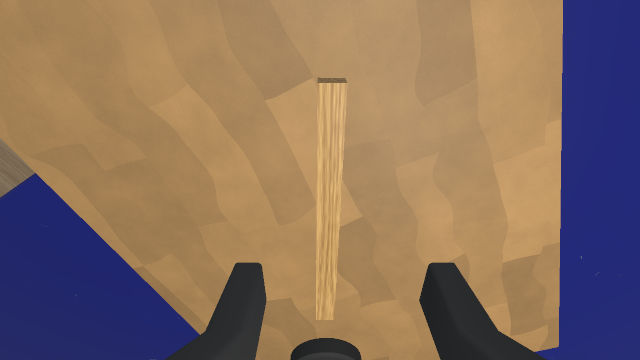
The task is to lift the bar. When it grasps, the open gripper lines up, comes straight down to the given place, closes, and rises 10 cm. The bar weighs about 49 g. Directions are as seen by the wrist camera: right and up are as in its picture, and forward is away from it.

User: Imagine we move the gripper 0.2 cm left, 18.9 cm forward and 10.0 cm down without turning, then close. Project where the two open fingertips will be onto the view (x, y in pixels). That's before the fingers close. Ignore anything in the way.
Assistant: (298, 313) and (355, 313)

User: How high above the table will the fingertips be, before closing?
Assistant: 1.3 cm

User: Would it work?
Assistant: Yes

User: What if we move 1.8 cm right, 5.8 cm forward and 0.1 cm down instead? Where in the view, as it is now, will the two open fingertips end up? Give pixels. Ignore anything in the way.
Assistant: (315, 249) and (418, 249)

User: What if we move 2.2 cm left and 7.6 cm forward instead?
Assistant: (253, 240) and (346, 240)

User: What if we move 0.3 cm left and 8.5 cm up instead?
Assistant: (256, 58) and (415, 58)

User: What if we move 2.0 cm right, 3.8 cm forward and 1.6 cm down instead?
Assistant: (317, 288) and (434, 288)

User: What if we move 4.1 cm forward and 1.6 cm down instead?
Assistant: (279, 286) and (394, 286)

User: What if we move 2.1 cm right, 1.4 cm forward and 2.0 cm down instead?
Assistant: (320, 317) and (460, 317)

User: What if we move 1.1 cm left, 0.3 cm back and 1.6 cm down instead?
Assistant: (232, 329) and (395, 329)
